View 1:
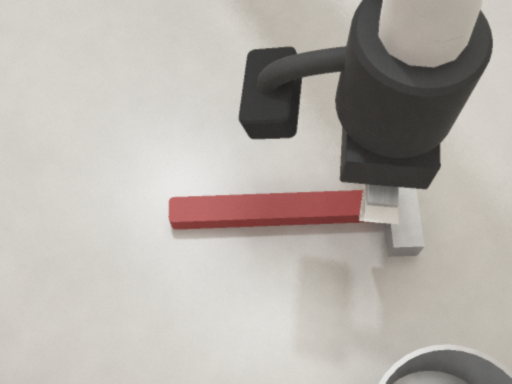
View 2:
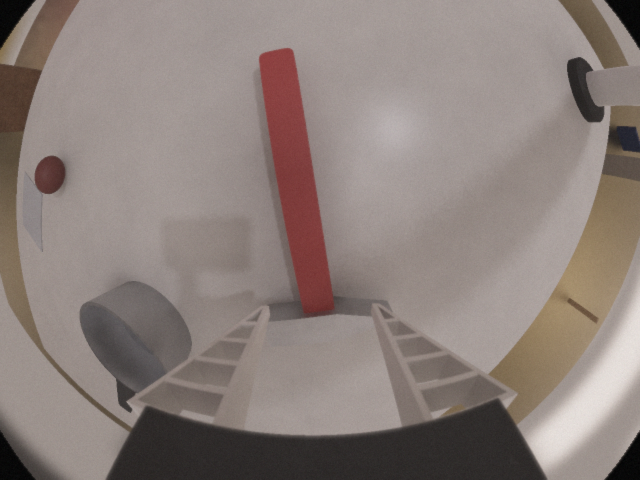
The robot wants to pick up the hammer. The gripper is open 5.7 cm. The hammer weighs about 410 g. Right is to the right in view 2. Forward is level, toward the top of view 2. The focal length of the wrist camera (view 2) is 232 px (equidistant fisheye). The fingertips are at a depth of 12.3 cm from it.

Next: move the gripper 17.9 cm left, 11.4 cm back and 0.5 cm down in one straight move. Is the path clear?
No.
